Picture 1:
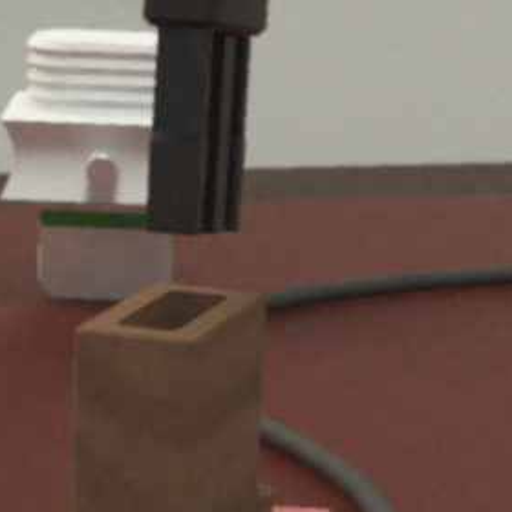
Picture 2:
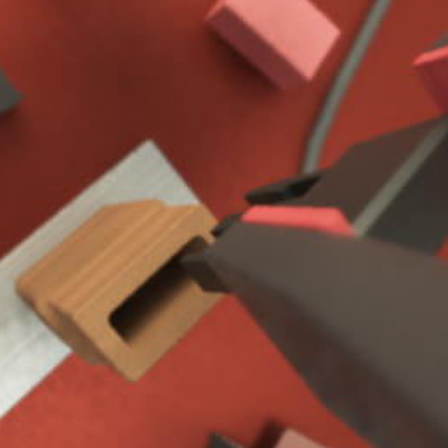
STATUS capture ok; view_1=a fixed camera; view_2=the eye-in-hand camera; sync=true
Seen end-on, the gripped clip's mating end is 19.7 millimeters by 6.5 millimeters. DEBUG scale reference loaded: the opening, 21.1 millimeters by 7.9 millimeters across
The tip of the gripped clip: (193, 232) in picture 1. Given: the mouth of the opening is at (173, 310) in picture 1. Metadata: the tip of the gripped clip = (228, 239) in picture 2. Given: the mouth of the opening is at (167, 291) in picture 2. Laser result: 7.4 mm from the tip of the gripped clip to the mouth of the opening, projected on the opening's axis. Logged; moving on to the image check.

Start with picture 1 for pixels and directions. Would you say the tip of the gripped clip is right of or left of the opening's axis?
Right
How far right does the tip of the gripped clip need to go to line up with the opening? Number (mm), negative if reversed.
-2.1
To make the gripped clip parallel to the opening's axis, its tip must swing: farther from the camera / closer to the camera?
Farther
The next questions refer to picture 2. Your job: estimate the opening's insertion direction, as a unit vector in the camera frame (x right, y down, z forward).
[-0.41, 0.01, 0.91]
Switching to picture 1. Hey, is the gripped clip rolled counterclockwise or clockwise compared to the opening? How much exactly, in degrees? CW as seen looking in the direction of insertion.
0°
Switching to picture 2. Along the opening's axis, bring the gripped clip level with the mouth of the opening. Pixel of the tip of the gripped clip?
(210, 239)
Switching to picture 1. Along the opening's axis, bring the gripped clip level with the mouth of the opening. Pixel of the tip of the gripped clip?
(191, 290)
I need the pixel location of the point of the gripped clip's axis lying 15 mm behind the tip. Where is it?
(200, 109)
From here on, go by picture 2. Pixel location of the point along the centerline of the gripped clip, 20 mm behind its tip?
(304, 225)
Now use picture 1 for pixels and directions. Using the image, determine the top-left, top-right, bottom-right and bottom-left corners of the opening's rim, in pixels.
(112, 324), (171, 289), (231, 296), (175, 331)
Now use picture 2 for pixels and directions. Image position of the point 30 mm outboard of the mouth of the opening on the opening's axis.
(248, 312)
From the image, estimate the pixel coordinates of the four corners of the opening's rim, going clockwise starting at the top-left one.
(103, 318), (198, 230), (227, 266), (135, 354)
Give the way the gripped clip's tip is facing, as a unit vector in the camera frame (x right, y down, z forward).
[-0.50, 0.12, 0.86]
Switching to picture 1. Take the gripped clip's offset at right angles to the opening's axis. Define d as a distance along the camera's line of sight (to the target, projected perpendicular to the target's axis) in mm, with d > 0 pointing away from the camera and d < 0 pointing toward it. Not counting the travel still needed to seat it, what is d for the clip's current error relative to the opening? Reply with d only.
11.1
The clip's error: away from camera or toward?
Away from the camera.
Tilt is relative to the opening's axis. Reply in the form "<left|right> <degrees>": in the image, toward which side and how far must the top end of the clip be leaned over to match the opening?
left 2
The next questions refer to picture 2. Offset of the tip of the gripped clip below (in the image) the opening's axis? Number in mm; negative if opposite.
-9.5
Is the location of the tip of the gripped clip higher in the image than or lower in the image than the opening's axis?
Higher
